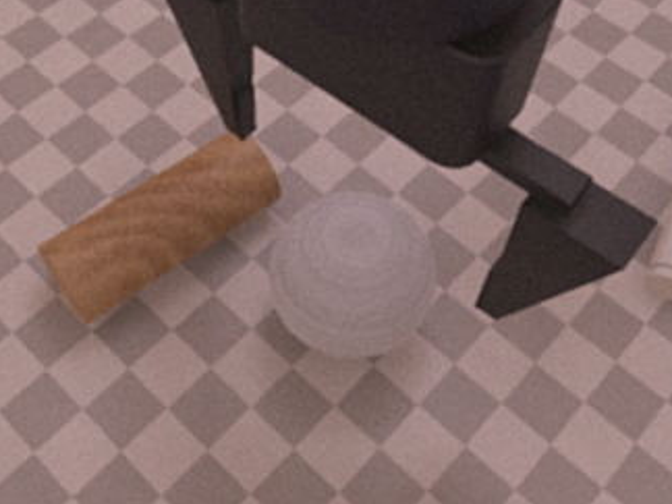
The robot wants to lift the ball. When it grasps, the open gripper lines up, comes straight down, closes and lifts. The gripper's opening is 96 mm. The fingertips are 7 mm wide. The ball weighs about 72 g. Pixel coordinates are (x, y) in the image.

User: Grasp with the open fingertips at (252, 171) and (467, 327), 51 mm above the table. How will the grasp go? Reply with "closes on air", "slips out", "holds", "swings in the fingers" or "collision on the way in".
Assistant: slips out
